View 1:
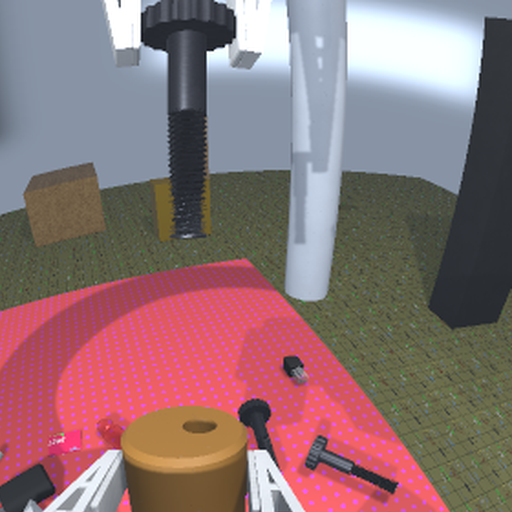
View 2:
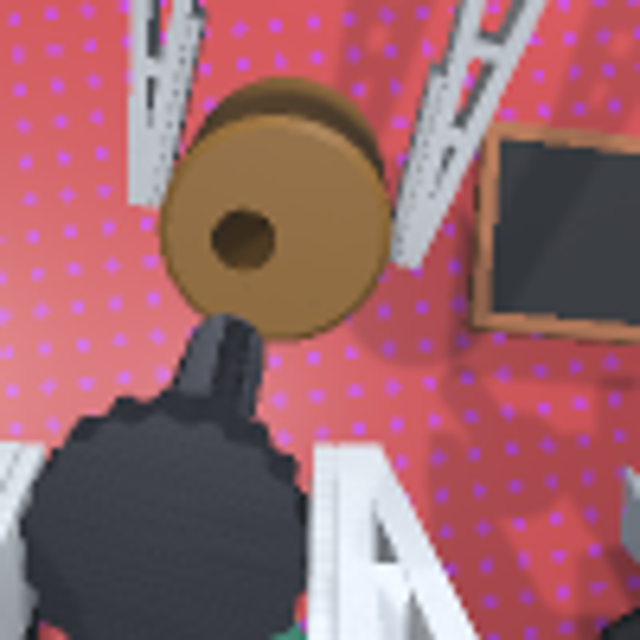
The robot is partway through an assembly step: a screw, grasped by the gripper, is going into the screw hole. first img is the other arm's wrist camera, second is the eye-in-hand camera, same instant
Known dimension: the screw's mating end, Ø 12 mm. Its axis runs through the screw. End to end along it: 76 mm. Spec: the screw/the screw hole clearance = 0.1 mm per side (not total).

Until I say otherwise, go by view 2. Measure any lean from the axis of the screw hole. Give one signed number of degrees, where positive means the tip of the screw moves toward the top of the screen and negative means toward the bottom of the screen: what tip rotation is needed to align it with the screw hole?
4
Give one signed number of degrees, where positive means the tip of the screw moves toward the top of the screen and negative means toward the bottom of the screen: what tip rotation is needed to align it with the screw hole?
4
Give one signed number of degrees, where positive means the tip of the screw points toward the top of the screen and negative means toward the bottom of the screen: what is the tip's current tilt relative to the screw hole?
-4
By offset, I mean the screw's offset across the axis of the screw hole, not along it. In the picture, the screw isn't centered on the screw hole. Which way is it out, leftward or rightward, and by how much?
Rightward, 1.5 mm
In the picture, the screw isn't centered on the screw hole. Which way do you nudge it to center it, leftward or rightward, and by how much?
Leftward, 1.5 mm
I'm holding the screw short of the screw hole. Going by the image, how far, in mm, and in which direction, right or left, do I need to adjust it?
1.5 mm, left
